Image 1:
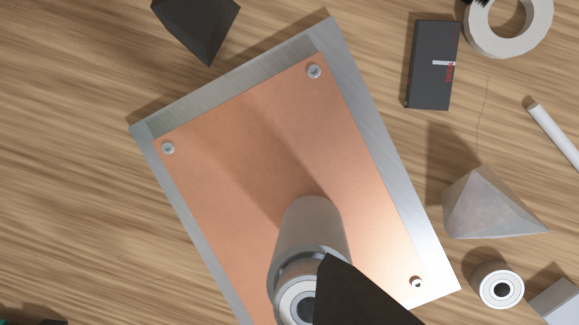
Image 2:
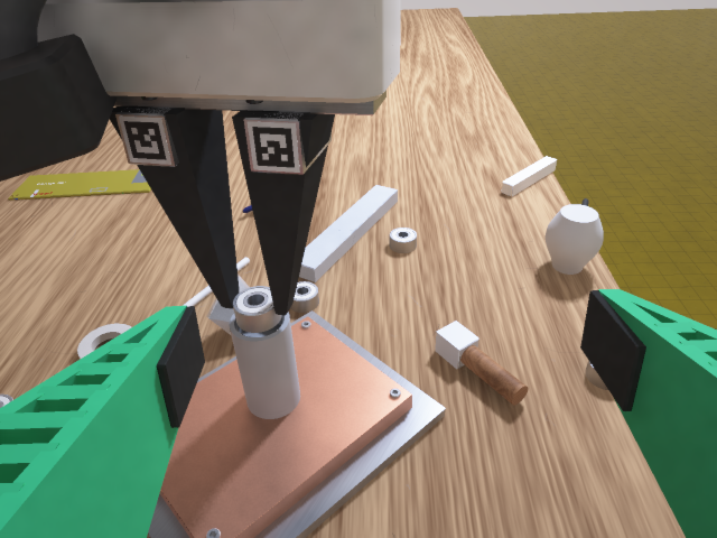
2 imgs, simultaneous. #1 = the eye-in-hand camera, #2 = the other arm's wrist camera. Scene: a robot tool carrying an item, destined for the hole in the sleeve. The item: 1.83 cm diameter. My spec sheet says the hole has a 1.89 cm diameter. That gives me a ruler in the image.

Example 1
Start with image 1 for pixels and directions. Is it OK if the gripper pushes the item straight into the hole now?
Yes. It's lined up and straight, so guide it straight in.
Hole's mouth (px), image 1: (311, 286)
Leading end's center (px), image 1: (311, 290)
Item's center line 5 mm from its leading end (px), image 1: (311, 300)
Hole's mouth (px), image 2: (259, 320)
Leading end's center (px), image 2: (259, 317)
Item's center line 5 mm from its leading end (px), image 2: (257, 307)
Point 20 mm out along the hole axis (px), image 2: (252, 281)
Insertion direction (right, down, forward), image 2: [0.04, 0.81, 0.58]
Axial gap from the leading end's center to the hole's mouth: 2 mm
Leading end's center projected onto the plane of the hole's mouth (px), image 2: (259, 320)
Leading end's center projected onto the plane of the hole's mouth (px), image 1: (311, 286)
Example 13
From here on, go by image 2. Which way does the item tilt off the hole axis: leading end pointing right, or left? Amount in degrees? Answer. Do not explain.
1.1° right
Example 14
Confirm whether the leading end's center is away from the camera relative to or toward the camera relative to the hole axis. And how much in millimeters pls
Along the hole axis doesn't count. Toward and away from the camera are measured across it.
0 mm
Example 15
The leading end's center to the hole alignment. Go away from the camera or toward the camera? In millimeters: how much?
0 mm
